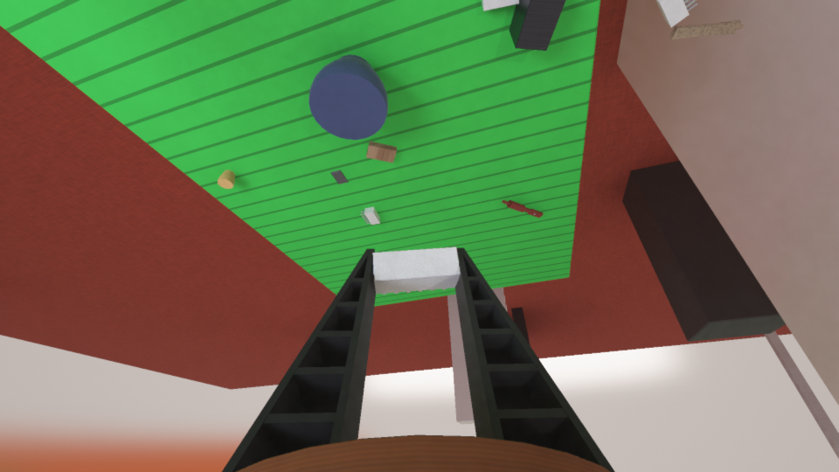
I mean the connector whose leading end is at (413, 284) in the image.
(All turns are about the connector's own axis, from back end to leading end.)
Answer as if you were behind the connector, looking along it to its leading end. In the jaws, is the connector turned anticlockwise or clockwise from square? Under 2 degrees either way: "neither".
Anticlockwise
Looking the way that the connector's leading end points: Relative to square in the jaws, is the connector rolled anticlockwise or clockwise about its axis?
Anticlockwise
